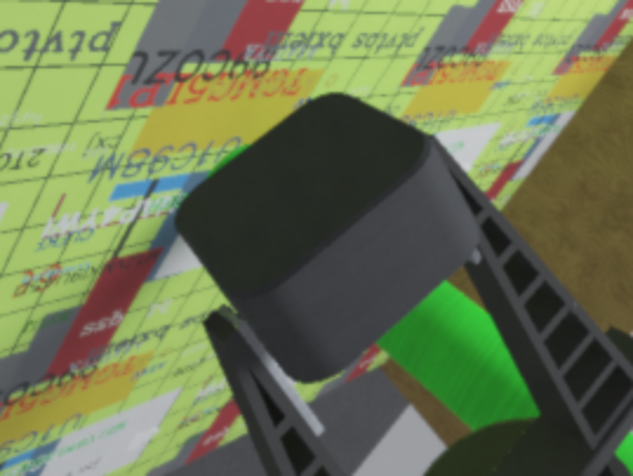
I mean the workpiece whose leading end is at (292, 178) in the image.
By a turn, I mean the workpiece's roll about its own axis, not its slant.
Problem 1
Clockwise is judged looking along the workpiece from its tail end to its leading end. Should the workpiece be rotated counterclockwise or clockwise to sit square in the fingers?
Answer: Clockwise

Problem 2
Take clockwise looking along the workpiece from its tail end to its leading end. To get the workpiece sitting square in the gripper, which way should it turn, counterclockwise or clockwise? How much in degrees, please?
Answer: Clockwise, 7°

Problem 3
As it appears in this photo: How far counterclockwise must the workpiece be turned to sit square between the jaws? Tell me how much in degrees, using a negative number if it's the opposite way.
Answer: 7
